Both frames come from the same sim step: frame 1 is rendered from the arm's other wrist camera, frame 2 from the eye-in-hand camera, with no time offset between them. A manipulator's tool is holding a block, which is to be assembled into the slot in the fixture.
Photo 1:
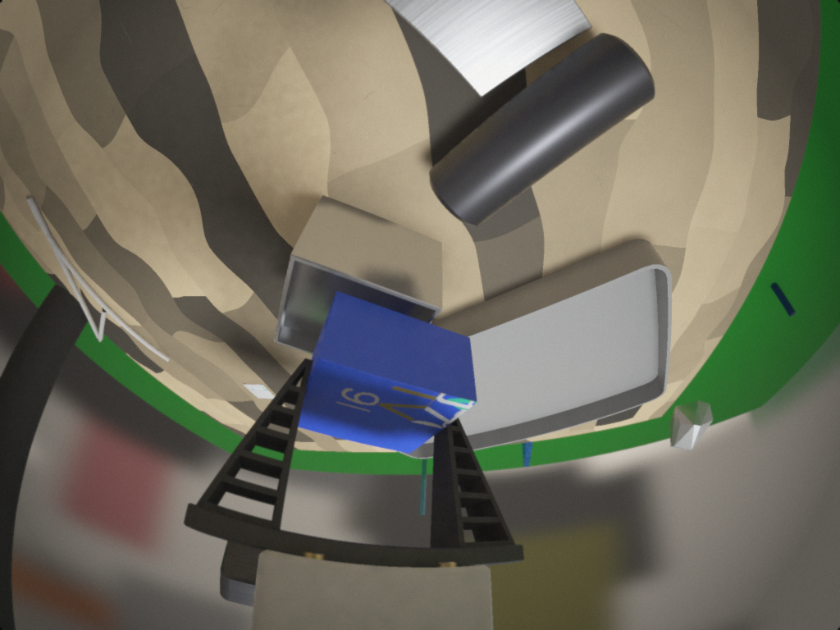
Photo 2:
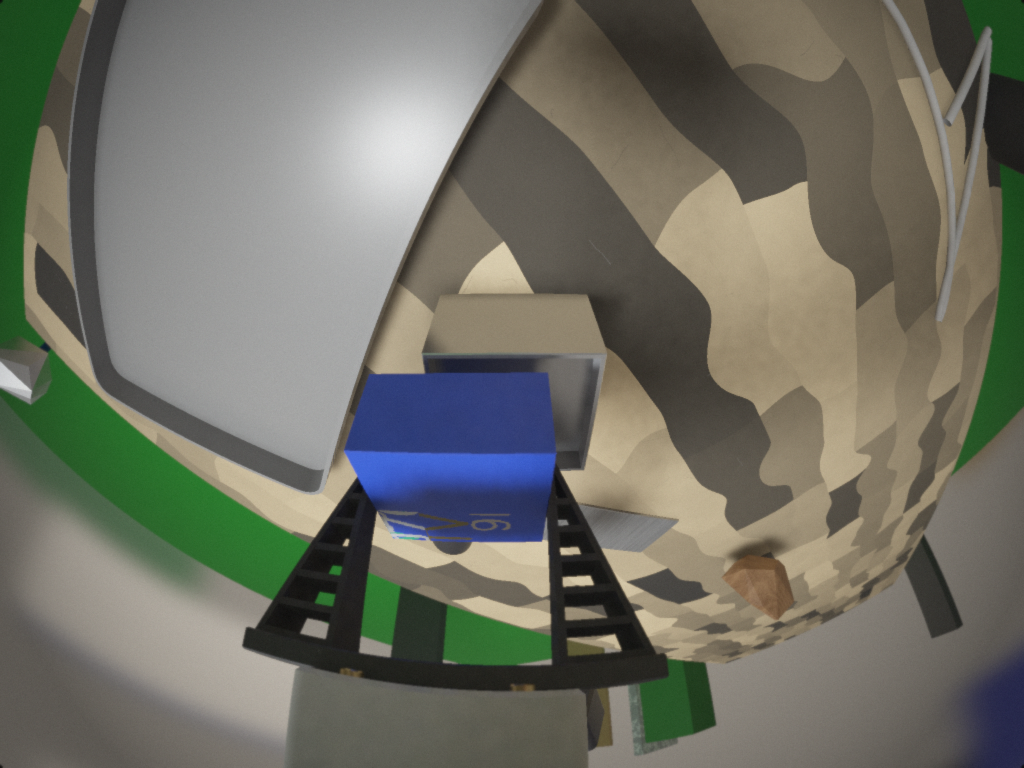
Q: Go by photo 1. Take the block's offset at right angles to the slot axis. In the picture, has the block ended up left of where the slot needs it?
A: No
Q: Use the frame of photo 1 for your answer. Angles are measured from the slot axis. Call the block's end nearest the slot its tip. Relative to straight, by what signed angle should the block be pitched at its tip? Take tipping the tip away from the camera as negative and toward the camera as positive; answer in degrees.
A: +5°
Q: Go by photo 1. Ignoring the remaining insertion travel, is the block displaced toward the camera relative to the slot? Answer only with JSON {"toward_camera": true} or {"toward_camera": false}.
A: {"toward_camera": false}
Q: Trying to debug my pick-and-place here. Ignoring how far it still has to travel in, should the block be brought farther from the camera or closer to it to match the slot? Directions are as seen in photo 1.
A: Closer
